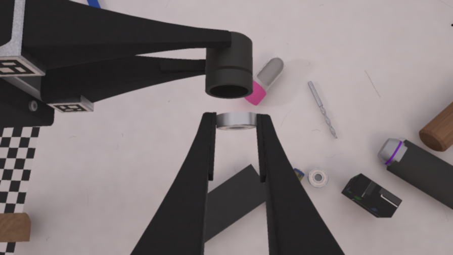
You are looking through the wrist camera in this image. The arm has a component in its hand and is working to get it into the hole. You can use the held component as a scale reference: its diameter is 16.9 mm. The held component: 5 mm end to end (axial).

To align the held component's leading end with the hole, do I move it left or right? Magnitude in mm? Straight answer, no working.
3 mm left

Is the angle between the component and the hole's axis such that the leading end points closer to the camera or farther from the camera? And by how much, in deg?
5 deg closer

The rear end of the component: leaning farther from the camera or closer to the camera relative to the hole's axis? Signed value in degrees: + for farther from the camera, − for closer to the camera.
5

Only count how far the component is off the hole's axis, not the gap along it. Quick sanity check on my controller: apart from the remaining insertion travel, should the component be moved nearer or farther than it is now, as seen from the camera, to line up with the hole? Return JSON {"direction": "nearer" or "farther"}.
{"direction": "farther"}

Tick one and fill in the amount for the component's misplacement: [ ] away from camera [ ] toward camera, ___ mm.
Toward camera, 5 mm

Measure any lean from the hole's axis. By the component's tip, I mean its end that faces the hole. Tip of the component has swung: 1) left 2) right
1

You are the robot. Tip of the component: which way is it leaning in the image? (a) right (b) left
b

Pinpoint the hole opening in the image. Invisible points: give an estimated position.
(229, 91)

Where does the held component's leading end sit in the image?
(236, 115)

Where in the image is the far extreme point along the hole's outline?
(229, 97)

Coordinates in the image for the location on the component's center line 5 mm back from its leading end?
(236, 127)

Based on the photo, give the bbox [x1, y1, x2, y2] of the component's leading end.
[216, 111, 256, 118]

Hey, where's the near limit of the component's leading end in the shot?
(236, 111)

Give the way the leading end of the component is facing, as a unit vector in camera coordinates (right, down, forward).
[-0.04, -0.99, 0.13]

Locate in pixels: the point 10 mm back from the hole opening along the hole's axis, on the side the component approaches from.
(228, 113)

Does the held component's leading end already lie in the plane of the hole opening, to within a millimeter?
no

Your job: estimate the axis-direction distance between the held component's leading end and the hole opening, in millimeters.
12

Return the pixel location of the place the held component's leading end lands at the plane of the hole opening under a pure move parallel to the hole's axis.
(236, 87)

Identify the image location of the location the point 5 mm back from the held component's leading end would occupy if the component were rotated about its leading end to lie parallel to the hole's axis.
(236, 127)
